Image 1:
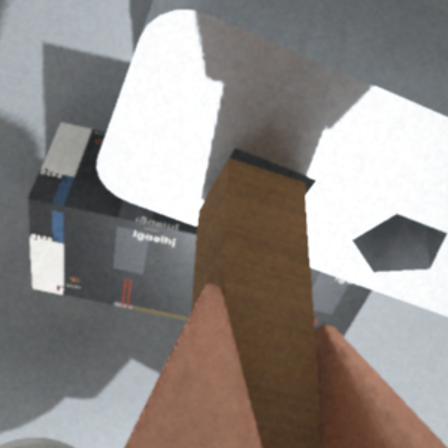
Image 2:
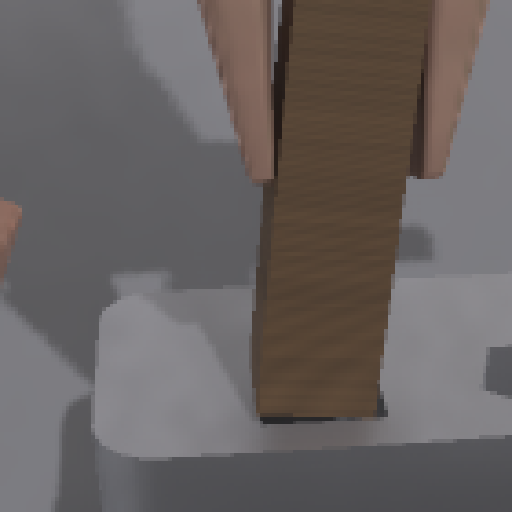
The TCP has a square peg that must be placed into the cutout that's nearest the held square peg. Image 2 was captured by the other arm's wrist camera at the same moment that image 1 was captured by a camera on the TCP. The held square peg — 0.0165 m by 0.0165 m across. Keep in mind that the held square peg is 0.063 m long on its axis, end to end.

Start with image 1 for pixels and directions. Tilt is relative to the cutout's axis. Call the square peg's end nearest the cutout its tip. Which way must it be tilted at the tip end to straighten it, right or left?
right

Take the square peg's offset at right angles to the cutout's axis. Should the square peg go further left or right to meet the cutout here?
right

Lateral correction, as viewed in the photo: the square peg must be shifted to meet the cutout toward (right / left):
Right

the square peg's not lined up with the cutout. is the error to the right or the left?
to the left
